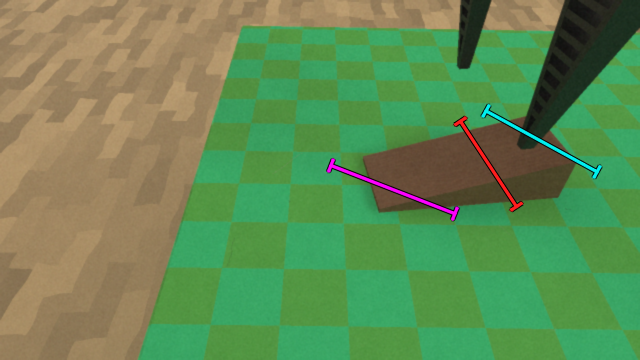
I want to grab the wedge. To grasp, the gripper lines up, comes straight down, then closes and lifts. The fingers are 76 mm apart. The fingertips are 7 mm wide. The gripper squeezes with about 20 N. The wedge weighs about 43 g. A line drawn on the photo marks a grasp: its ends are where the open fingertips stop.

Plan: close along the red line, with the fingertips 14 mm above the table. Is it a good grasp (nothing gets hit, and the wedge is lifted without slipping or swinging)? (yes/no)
yes
